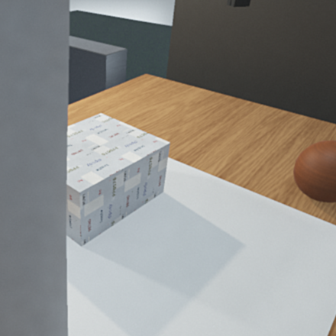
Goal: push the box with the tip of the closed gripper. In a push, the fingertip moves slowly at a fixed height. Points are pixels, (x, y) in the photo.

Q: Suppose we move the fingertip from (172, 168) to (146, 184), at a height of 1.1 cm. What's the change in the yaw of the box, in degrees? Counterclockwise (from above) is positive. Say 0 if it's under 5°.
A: -14
